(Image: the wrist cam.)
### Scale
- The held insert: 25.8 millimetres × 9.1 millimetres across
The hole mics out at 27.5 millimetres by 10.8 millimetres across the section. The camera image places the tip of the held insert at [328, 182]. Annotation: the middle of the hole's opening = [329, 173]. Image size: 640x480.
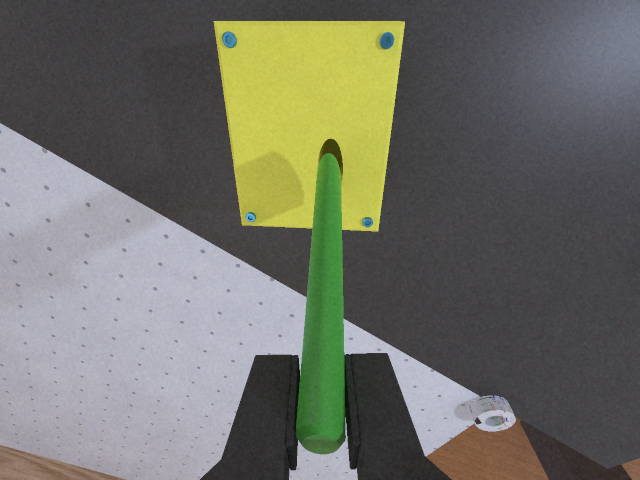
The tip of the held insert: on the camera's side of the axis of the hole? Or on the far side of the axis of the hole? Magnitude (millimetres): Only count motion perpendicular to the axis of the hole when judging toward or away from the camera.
Camera's side, 0.5 mm
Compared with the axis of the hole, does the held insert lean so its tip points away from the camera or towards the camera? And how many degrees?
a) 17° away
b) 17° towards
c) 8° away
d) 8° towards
b
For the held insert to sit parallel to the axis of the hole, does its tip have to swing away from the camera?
Yes
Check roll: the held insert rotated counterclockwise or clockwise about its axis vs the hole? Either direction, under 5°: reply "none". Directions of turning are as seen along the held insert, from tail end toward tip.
none
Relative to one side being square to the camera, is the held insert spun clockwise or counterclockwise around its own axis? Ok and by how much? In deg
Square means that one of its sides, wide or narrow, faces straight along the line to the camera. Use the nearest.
Counterclockwise, 2°
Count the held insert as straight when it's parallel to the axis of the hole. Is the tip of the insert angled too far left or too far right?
Too far left
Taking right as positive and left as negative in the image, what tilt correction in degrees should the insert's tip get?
4°
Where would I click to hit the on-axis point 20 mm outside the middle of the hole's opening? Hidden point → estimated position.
[327, 189]
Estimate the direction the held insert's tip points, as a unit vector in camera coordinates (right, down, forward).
[0.04, -0.73, 0.68]
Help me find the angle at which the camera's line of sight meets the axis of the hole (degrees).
17°
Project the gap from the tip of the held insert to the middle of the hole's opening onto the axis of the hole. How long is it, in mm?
13.8 mm
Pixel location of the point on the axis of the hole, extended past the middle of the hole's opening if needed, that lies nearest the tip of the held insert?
[328, 183]
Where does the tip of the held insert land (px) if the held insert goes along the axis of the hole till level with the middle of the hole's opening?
[330, 171]
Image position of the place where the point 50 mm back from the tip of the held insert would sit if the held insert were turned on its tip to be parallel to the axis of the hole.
[317, 255]
